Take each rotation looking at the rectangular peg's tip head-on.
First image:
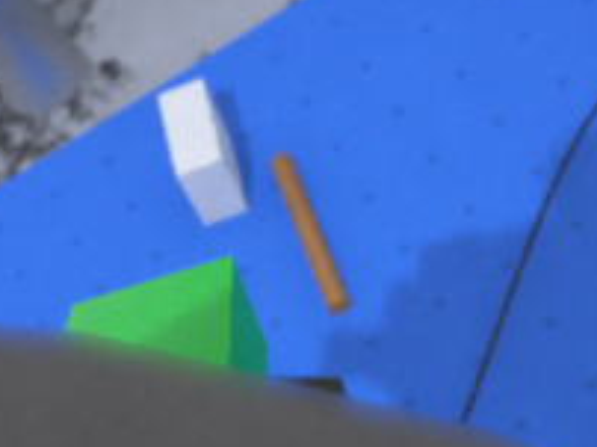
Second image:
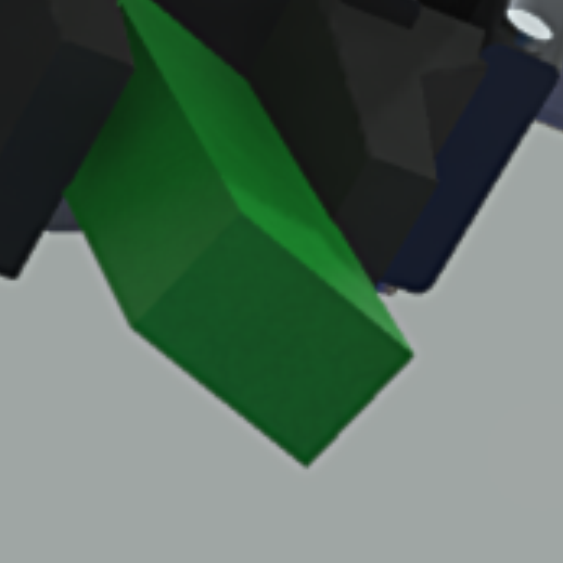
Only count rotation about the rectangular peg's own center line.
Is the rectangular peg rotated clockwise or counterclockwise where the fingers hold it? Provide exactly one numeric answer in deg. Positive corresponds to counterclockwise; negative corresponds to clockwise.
-18
